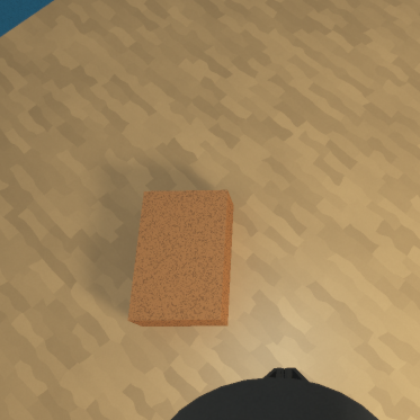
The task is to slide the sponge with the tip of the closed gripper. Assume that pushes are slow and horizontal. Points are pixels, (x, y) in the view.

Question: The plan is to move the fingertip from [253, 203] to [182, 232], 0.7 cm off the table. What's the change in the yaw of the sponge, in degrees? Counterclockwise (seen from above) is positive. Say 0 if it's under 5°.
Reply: 28
